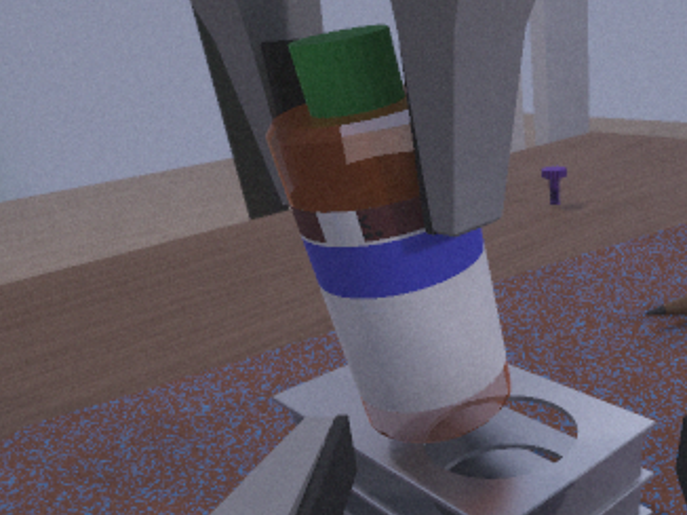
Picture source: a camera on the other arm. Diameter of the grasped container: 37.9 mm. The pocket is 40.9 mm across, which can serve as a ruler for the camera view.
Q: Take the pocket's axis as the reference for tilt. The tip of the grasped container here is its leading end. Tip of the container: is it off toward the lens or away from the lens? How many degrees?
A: Away from the lens, 5°

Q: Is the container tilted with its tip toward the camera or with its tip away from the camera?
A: It's tilted 5° with its tip away from the camera.

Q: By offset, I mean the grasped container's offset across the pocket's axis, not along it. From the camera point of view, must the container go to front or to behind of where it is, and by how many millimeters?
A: To front, 4.0 mm

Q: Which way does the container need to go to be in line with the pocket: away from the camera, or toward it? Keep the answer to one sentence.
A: It needs to go toward the camera.

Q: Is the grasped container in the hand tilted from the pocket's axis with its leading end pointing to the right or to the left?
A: right
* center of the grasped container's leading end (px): (441, 402)
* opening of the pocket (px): (501, 433)
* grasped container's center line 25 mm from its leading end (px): (417, 317)
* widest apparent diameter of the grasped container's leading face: 131 px
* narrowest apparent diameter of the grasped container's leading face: 71 px
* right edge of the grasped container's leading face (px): (504, 389)
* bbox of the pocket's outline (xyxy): [423, 395, 577, 478]
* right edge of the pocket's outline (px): (576, 423)
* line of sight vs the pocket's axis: 58 degrees
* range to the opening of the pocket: 17.9 cm
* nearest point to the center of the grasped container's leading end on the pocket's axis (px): (498, 403)
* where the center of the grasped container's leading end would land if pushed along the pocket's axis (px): (445, 431)
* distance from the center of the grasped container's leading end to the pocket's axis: 15.1 mm
